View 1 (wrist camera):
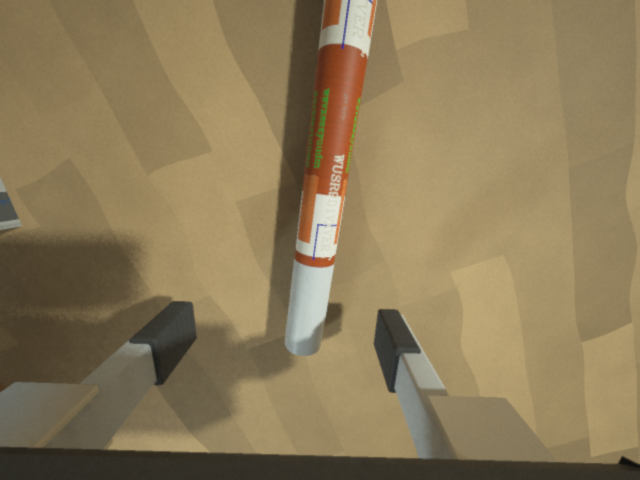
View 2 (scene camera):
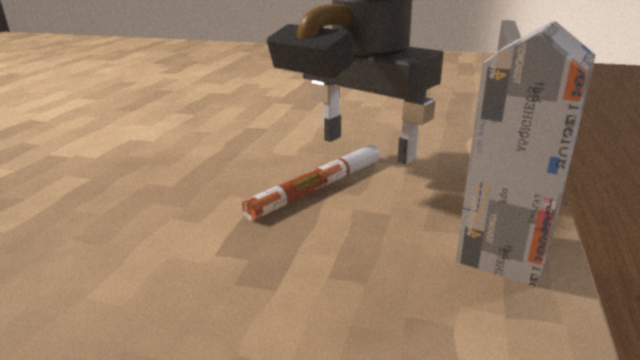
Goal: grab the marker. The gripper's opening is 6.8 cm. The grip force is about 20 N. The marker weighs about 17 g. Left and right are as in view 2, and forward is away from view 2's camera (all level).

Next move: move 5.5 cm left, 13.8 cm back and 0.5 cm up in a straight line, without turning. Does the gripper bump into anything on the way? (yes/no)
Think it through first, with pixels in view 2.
Path of the gripper's tip: (367, 148) to (296, 233)
Height above the table: 2.0 cm to 2.5 cm
Nothing is in the way.
Answer: no
